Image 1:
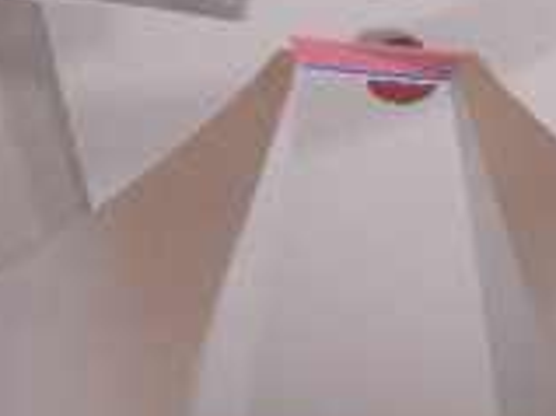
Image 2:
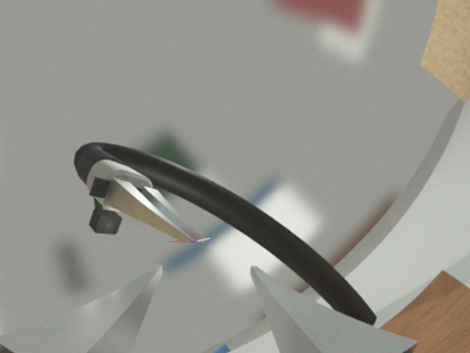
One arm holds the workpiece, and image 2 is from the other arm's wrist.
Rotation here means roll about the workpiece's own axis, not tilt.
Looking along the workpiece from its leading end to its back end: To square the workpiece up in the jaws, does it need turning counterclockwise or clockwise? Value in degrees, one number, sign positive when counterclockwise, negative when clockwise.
-5
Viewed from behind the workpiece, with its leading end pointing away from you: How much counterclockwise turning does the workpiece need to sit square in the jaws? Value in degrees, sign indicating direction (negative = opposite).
5
